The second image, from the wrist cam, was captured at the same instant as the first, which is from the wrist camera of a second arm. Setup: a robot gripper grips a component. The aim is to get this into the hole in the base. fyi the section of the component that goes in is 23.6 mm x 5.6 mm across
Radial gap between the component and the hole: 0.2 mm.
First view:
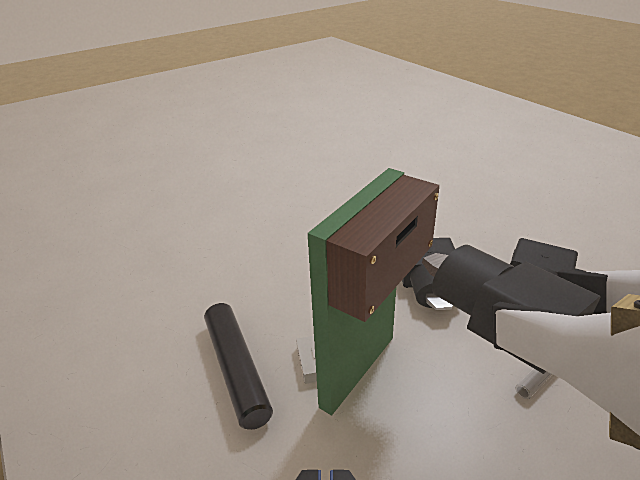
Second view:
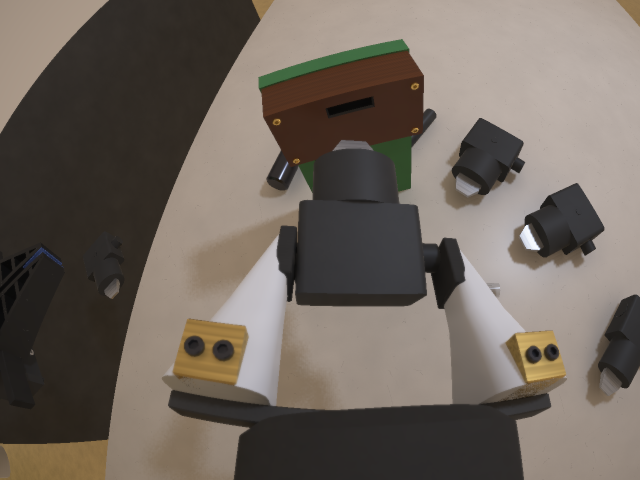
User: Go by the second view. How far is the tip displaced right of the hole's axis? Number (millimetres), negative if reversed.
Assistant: -4.3
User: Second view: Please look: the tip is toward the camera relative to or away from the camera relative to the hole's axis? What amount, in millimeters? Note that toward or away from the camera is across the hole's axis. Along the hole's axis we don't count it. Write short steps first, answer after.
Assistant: The second view: tip at [353, 142], hole at [350, 107]
The first view: tip at [428, 257], hole at [407, 231]
Let g be the gap along the axis, d the offset away from the second view's camera, and s the offset to the right in the second view
s ≈ -4.3 mm
In the second view it looks 18.0 mm out along the axis: 0.68 g + 0.73 d + 0.01 s = 18.0
In the first view it looks 16.4 mm out along the axis: 0.94 g + 0.23 d + 0.26 s = 16.4
Solving: g = 16.3 mm, d = 9.5 mm
So: Away, 9.5 mm
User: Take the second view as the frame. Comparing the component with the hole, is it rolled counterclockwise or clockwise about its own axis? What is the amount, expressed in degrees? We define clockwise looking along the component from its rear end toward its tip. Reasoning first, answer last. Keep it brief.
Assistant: Across its tip, its midline runs from [341, 141] to [365, 143]
Matched to the hole, that would run from [341, 144] to [365, 141]
So it's rolled about 16° clockwise
So: Clockwise, 16°
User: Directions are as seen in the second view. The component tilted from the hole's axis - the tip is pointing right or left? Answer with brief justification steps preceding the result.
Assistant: Tip at [353, 142]
50 mm back along its center line: [357, 230]
If it were straight, that would be at [377, 226]
The difference has a component of 20.3 px left
At about 2.25 px/mm, that's 20.3 / 2.25 = 9.0 mm
Its rear end leans asin(9.0 / 50) = 10° that way, so its tip points right
So: Right
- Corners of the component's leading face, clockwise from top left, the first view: [423, 257], [435, 253], [434, 257], [421, 262]
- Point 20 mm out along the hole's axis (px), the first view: [439, 242]
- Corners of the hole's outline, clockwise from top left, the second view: [327, 109], [371, 97], [372, 105], [329, 116]
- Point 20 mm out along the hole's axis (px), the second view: [359, 133]
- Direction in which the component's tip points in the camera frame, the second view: [0.02, -0.93, 0.38]
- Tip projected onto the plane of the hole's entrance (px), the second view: [346, 121]
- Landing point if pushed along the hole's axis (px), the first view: [402, 248]
